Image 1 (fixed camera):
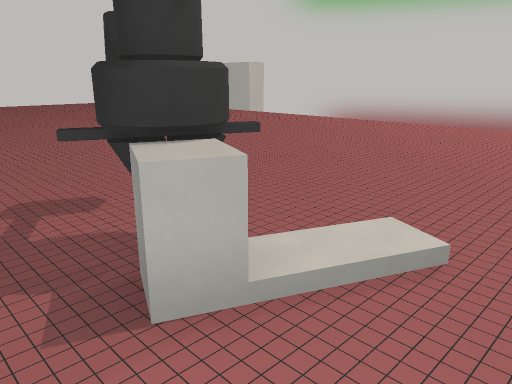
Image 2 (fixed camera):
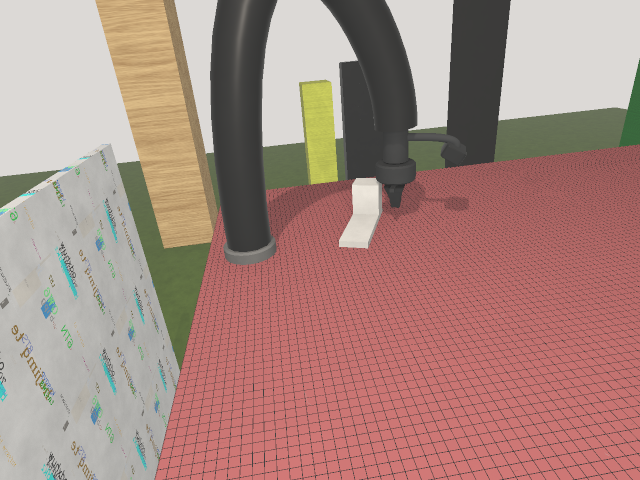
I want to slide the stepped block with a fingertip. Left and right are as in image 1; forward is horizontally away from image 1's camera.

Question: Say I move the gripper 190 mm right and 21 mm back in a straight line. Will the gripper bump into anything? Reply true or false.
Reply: true
